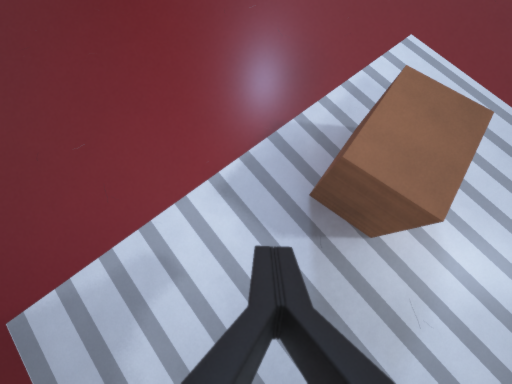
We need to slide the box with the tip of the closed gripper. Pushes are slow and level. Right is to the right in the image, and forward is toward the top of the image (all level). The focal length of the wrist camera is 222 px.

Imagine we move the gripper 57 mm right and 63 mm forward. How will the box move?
It slides, and turns clockwise by about 20° (seen from above).
